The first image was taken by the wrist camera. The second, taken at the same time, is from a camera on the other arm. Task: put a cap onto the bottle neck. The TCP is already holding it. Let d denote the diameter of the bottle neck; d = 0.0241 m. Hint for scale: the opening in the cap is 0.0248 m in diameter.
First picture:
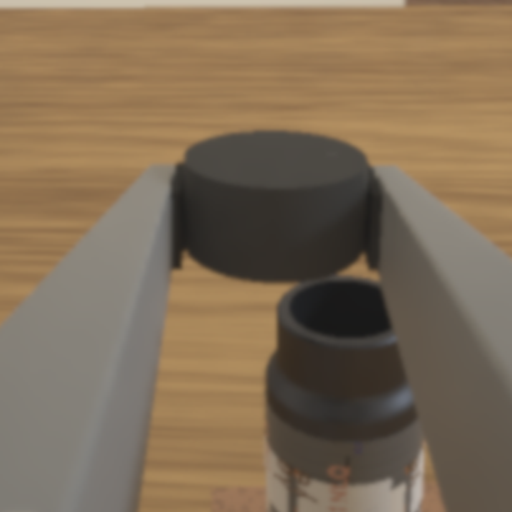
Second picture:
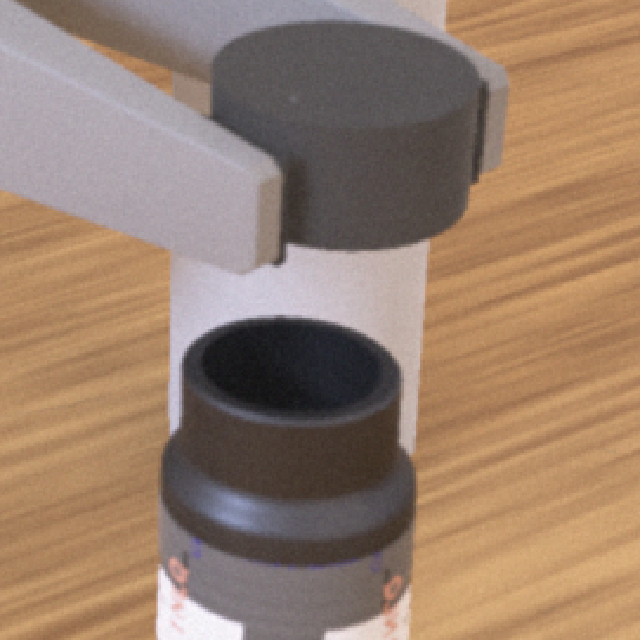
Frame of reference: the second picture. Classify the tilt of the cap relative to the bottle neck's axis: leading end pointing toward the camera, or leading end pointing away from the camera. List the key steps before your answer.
If it were straight, the cap would be seen about 66° from end-on
It's seen about 62° from end-on
Its back end leans 66 - 62 = 4° toward the camera, so its leading end points away from the camera
Final answer: Away

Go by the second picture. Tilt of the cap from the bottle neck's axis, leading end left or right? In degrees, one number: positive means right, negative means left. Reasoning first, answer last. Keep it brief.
Leading end at [335, 190]
10 mm back along its center line: [340, 110]
If it were straight, that would be at [339, 108]
The difference has a component of 1.4 px right
At about 9.23 px/mm, that's 1.4 / 9.23 = 0.2 mm
Its back end leans asin(0.2 / 10) = 1° that way, so its leading end points left
Final answer: -1

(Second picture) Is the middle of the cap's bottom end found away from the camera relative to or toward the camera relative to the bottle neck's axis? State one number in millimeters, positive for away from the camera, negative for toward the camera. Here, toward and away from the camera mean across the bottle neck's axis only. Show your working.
The second picture: leading end at [335, 190], bottle neck at [290, 365]
The first picture: leading end at [273, 244], bottle neck at [345, 307]
Let g be the gap along the axis, d the offset away from the second picture's camera, and s the offset to the right in the second picture
s ≈ 4.1 mm
In the second picture it looks 20.0 mm out along the axis: 0.87 g + 0.49 d - 0.01 s = 20.0
In the first picture it looks 9.4 mm out along the axis: 0.86 g - 0.39 d + 0.32 s = 9.4
Solving: g = 15.5 mm, d = 13.4 mm
Final answer: 13.4
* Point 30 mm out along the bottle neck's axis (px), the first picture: [348, 144]
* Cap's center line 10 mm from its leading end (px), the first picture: [274, 185]
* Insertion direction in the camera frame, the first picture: [0.03, 0.95, 0.32]
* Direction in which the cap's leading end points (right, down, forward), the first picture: [-0.01, 0.96, 0.27]
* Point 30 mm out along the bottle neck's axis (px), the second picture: [300, 114]
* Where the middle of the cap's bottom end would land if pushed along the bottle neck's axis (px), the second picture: [330, 311]
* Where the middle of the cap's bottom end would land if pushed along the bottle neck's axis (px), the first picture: [274, 328]

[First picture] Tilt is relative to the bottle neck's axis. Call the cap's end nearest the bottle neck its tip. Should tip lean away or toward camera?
away

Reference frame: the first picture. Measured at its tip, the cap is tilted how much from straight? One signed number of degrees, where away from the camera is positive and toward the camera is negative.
-3°
